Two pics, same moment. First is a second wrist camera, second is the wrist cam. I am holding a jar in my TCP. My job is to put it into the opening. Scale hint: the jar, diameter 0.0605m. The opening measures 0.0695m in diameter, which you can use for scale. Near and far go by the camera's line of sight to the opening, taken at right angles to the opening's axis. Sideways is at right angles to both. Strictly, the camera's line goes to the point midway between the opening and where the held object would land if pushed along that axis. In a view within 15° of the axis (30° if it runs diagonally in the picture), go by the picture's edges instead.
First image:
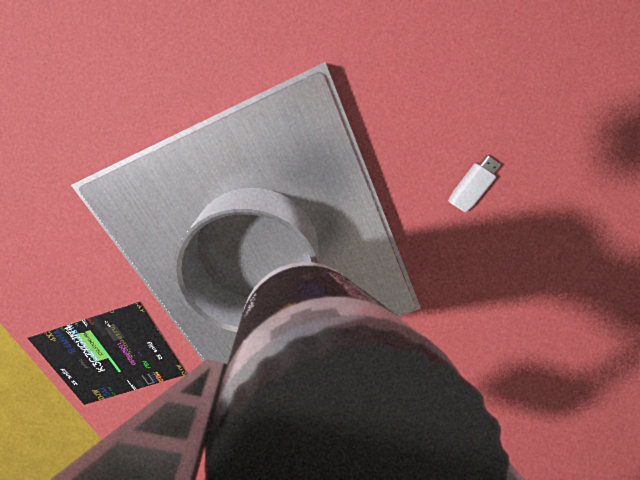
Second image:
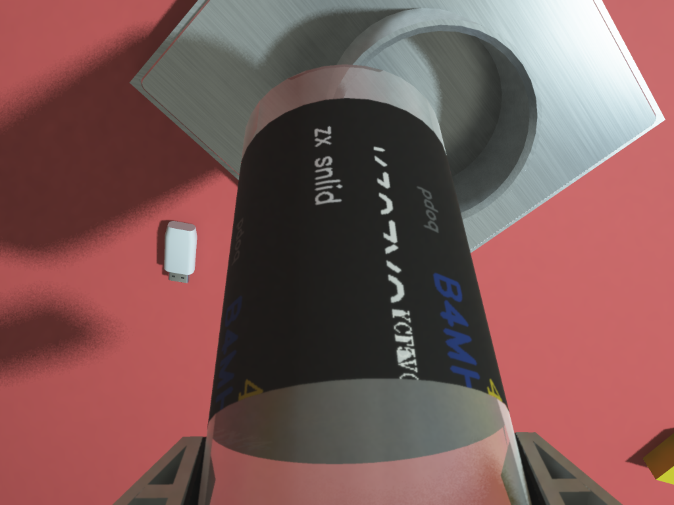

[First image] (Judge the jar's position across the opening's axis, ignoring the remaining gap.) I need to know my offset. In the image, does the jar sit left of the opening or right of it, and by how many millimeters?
Right of it, 31.8 mm
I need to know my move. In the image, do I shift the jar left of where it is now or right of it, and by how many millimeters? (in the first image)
Left of it, 31.8 mm
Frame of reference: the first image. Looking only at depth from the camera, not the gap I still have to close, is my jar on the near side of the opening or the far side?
It's on the far side.
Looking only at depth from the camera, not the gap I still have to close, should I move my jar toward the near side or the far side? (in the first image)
Toward the near side.
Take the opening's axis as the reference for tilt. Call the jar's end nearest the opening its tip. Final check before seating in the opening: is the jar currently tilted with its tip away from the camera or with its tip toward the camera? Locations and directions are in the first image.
It is tilted with its tip 22° away from the camera.
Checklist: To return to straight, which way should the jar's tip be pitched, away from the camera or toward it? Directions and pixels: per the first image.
The tip should be pitched 22° toward the camera.
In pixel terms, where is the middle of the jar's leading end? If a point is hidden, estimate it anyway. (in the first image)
[304, 321]
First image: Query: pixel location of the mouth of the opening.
[247, 277]
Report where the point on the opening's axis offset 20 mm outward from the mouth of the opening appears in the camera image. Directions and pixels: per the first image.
[241, 298]
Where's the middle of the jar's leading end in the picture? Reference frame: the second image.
[342, 148]
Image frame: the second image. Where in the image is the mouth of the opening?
[432, 138]
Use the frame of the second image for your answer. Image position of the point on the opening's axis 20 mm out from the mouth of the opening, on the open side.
[444, 158]
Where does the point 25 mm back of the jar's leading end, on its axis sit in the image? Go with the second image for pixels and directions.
[345, 208]
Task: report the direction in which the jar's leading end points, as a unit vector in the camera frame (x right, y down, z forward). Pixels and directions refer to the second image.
[-0.03, -0.81, 0.58]
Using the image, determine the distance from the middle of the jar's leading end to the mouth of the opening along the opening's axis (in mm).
20.6
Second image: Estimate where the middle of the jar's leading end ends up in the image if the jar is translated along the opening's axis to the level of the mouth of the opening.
[340, 127]
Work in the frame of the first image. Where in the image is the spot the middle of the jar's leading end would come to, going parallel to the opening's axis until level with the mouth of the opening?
[304, 299]
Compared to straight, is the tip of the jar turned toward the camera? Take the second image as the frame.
Yes
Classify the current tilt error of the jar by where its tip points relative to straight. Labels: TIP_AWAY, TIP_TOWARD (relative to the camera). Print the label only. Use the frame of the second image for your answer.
TIP_TOWARD
